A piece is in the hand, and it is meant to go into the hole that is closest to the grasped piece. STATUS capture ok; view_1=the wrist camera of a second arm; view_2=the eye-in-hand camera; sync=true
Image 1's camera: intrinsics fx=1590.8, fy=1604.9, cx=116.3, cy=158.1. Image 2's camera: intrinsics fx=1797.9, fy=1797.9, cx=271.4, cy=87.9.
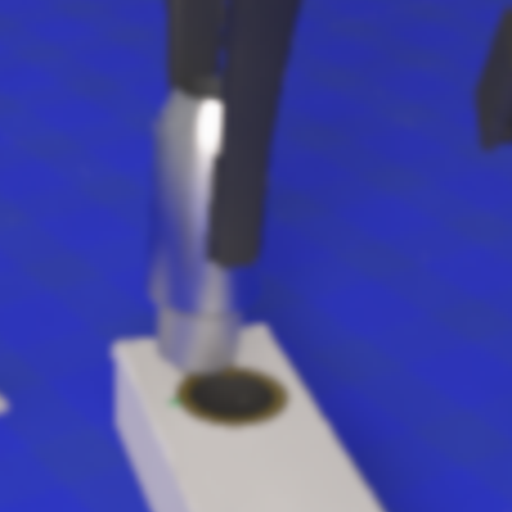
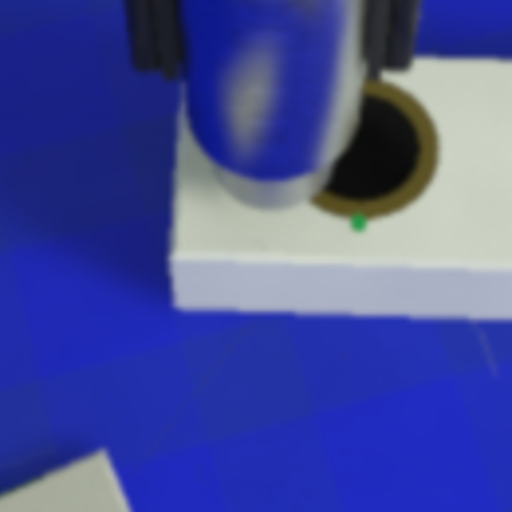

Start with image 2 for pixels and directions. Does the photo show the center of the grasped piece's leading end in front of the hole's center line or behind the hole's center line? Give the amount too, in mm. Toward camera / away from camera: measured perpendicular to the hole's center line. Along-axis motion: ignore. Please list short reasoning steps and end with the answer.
Image 2: bottom at [271, 164], hole at [359, 146]
Image 1: bottom at [196, 361], hole at [231, 395]
Let g be the gap along the axis, d the offset away from image 2's camera, and s the offset to the right in image 2
s ≈ -10.2 mm
In image 2 it looks -3.1 mm out along the axis: 0.45 g + 0.89 d + 0.05 s = -3.1
In image 1 it looks 5.5 mm out along the axis: 0.85 g + 0.15 d - 0.51 s = 5.5
Solving: g = 0.9 mm, d = -3.4 mm
Final answer: In front, 3.4 mm
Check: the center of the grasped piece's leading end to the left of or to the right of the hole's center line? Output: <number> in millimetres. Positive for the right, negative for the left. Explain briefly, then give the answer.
Bottom at [271, 164], hole at [359, 146]
Gap along the axis ≈ 1.0 mm
Pushed straight in, it lands at [271, 168]
Its miss has a component of 86.6 px to the left
Scale that way ≈ 8.45 px/mm
Offset = 86.6 / 8.45 = 10.2 mm
Final answer: -10.2
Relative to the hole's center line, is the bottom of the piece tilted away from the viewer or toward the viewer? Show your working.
If it were straight, the piece would be seen about 26° from end-on
It's seen about 29° from end-on
Its top leans 29 - 26 = 3° away from the viewer, so its bottom points toward the viewer
Final answer: Toward
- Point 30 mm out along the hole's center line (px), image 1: [237, 232]
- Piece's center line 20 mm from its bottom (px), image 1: [204, 255]
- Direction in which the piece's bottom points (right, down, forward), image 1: [-0.04, 0.92, 0.39]
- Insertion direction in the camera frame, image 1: [0.00, 0.92, 0.40]
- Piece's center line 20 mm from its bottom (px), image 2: [272, 76]
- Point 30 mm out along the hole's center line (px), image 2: [372, 18]
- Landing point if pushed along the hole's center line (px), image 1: [196, 366]
